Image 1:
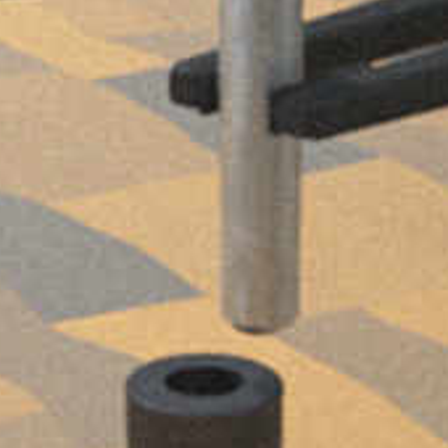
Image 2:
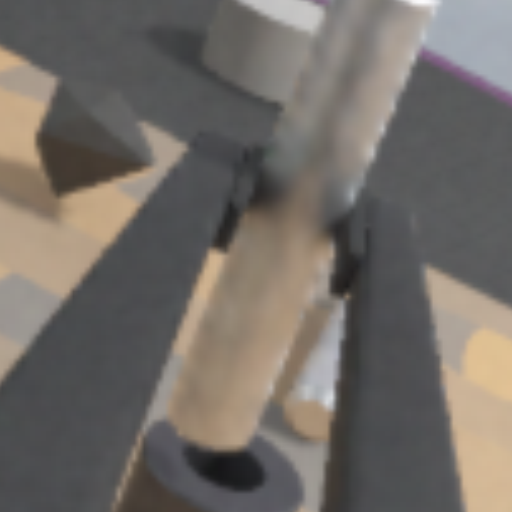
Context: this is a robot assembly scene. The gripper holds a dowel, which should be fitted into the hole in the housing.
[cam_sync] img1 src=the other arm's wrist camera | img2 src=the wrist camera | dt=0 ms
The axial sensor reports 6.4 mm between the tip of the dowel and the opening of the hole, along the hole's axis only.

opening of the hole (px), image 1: (204, 381)
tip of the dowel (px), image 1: (260, 326)
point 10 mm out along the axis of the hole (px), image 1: (203, 303)
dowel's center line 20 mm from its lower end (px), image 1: (260, 166)
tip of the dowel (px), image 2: (204, 433)
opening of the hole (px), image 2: (224, 463)
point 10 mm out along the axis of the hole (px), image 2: (254, 392)
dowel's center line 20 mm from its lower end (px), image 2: (269, 274)
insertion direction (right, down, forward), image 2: [-0.39, 0.88, 0.28]
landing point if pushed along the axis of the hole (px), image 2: (185, 480)
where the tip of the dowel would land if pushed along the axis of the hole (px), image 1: (260, 375)
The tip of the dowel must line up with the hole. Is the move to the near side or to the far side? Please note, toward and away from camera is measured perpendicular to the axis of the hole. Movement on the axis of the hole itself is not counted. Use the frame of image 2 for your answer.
far side
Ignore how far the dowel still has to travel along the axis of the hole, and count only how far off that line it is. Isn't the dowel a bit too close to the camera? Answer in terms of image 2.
Yes
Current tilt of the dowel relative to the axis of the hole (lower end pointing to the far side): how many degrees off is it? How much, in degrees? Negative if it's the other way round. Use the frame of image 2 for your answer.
0
